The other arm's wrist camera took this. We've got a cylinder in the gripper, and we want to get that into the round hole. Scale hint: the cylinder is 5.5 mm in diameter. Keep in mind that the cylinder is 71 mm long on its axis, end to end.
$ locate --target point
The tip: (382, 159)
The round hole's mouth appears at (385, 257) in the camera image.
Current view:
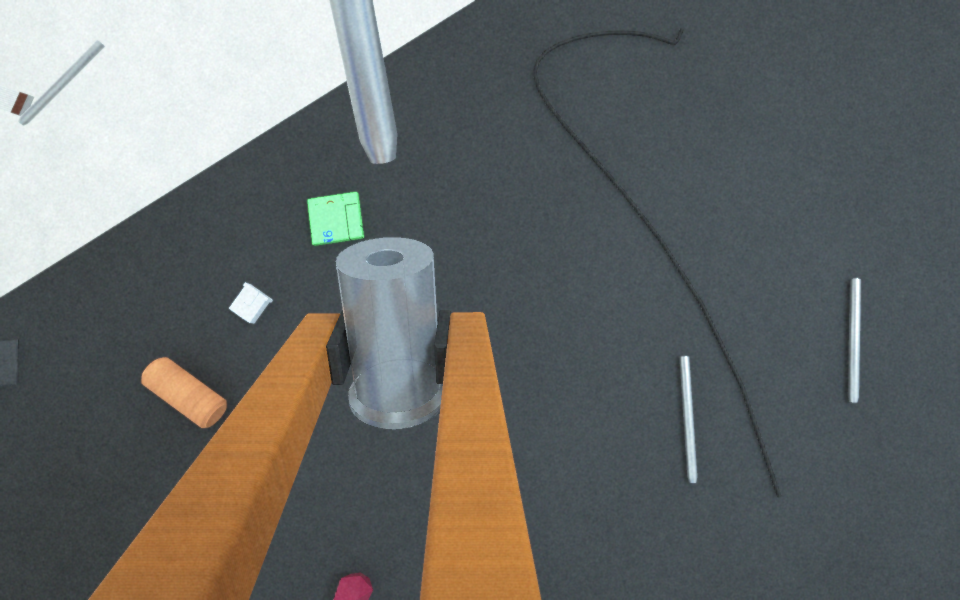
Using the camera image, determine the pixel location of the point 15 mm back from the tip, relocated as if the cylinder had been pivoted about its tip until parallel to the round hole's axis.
(372, 49)
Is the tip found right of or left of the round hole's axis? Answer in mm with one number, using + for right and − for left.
1.2
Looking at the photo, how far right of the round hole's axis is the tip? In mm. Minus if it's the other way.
1.2
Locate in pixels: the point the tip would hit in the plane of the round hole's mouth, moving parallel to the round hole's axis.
(395, 290)
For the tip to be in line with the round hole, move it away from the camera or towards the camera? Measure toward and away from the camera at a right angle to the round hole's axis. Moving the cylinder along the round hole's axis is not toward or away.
Away
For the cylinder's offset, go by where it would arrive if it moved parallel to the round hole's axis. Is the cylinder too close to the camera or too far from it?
Too close
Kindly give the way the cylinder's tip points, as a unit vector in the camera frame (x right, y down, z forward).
[0.11, 0.85, 0.52]
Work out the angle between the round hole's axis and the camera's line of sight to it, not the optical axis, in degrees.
64
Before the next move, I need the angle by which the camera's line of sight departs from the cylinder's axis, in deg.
73
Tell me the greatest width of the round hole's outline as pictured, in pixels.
37
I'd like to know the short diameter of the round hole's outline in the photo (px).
16
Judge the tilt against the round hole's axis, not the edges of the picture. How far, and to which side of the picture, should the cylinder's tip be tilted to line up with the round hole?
6° to the left
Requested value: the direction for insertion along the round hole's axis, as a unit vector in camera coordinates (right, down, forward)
[0.01, 0.86, 0.50]
